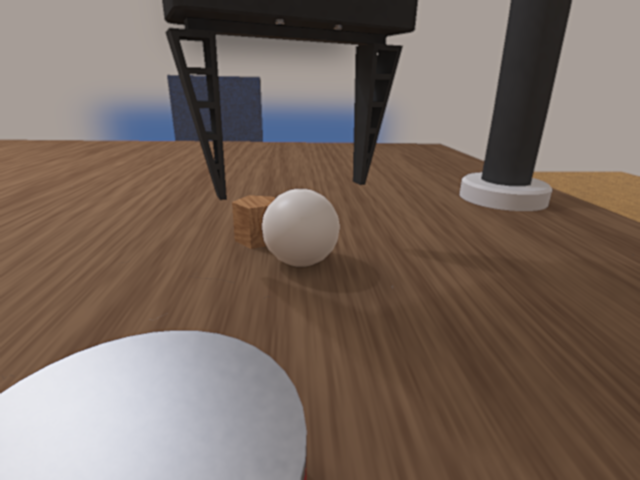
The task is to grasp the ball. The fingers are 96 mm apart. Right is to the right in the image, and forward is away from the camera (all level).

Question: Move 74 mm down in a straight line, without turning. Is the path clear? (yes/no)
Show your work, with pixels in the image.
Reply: Path of the gripper's tip: (295, 190) to (296, 284)
Height above the table: 47 mm to -27 mm
After 47 mm, a finger hits the table at (226, 269).
Answer: no
